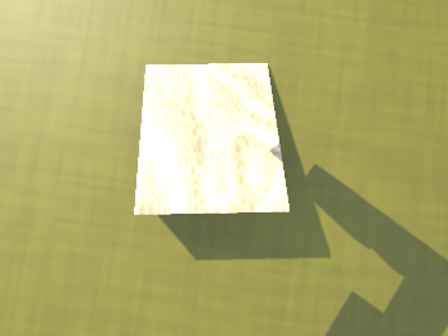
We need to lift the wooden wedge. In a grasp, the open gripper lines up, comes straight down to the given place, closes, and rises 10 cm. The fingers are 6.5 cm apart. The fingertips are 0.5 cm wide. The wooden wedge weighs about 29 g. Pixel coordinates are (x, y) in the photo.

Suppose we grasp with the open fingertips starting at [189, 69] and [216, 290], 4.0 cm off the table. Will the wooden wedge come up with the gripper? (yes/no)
no
